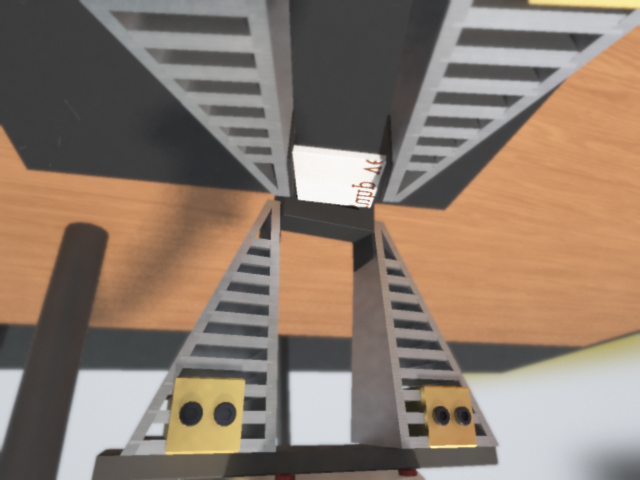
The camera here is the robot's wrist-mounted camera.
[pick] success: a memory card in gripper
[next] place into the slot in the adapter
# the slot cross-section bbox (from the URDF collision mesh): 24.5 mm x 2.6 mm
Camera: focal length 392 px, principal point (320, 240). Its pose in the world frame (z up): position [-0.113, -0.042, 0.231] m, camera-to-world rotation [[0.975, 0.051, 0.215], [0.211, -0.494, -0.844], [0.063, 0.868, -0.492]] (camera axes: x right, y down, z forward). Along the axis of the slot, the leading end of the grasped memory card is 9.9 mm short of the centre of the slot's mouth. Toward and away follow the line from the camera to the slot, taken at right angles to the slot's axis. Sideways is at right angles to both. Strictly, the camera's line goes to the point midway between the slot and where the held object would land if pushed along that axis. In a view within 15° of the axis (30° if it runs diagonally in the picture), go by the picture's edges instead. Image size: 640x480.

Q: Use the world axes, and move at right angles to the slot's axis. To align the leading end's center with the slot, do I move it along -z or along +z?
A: -z

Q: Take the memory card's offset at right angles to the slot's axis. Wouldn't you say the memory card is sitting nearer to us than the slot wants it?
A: Yes

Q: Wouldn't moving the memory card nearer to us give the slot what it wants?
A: No

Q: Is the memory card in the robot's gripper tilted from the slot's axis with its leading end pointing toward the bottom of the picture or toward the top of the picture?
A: down

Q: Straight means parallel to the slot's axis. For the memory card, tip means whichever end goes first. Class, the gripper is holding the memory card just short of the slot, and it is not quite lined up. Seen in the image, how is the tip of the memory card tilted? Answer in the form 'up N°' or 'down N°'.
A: down 15°

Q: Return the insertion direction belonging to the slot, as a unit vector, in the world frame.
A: [-0.15, -0.96, -0.22]

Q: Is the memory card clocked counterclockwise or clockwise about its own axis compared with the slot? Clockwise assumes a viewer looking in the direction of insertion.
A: clockwise

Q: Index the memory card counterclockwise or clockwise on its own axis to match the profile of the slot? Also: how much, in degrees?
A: counterclockwise, 4°

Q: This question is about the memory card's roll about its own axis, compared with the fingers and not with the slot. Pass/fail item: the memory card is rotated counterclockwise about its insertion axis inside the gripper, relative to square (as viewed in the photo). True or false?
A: False

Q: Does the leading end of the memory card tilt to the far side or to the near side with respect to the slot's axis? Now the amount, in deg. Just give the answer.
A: far side, 15°

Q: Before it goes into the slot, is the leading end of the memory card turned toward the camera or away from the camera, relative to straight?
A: away

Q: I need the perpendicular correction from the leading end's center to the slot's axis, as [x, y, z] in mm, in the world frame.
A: [2.0, 0.6, -4.2]

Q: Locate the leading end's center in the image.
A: (334, 200)

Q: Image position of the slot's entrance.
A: (328, 200)

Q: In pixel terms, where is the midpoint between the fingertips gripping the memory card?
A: (337, 174)

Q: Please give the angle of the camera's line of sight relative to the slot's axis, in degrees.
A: 32°

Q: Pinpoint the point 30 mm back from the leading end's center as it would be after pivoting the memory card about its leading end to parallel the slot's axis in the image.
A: (379, 159)

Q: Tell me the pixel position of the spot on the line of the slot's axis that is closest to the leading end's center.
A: (339, 189)

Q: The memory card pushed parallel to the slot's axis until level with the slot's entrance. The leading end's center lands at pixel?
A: (323, 210)
